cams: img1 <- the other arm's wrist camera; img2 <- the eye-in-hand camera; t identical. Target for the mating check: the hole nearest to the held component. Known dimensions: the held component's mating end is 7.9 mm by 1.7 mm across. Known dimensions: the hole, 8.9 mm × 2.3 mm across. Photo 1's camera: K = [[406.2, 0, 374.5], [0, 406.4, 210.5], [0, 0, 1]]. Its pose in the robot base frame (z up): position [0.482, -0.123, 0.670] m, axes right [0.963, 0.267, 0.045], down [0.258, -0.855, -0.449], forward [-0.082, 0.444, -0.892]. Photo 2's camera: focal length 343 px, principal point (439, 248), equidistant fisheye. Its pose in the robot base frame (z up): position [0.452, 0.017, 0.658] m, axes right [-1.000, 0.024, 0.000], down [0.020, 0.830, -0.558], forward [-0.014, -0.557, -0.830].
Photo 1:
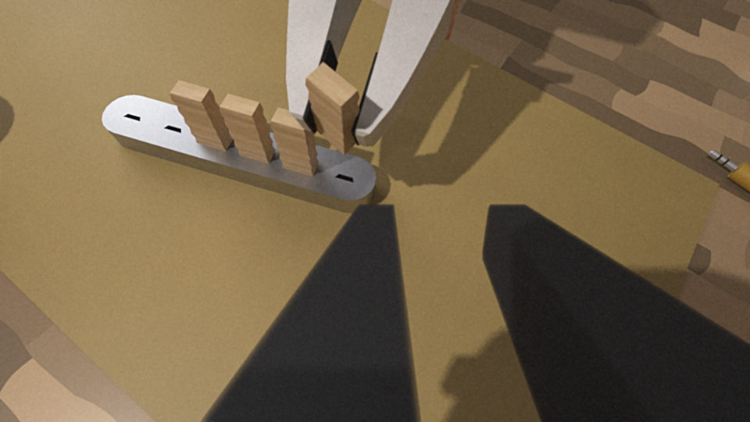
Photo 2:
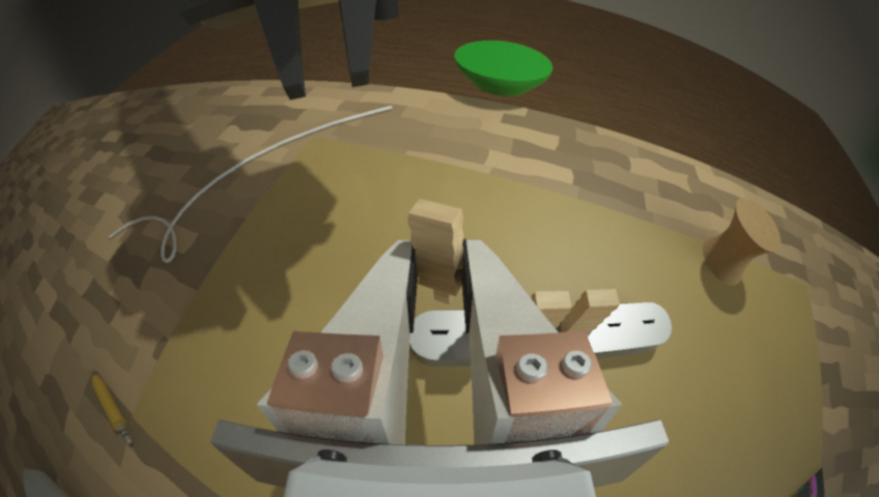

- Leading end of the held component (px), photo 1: (338, 147)
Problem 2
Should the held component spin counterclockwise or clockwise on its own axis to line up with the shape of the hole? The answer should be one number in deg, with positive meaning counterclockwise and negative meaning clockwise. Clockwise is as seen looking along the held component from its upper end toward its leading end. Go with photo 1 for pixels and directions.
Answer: 24
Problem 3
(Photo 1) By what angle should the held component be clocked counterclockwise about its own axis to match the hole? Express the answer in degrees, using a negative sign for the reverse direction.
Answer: 24
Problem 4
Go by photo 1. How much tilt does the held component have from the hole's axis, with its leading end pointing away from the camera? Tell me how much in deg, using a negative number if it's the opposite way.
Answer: 11
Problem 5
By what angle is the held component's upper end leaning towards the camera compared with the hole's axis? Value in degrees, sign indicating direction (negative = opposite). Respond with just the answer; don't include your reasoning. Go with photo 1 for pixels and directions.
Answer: 11
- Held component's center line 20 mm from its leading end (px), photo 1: (335, 122)
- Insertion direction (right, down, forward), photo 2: [0.00, 0.56, 0.83]
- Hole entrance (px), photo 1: (345, 177)
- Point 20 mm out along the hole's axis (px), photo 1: (343, 151)
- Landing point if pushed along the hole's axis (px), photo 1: (340, 182)
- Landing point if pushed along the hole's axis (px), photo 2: (442, 325)
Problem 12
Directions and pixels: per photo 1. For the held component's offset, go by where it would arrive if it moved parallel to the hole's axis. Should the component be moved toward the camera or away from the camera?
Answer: away from the camera
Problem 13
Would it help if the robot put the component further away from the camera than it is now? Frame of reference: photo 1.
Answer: Yes
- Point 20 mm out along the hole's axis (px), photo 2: (439, 314)
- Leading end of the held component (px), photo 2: (442, 300)
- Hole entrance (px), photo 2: (439, 332)
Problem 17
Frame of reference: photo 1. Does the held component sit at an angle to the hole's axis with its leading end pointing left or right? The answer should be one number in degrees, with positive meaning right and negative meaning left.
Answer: 1
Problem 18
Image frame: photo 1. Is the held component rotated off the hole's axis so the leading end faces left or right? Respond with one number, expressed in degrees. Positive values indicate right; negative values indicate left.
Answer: 1
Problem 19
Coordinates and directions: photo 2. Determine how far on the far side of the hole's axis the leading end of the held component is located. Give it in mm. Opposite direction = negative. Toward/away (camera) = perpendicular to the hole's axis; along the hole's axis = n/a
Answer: 3.0
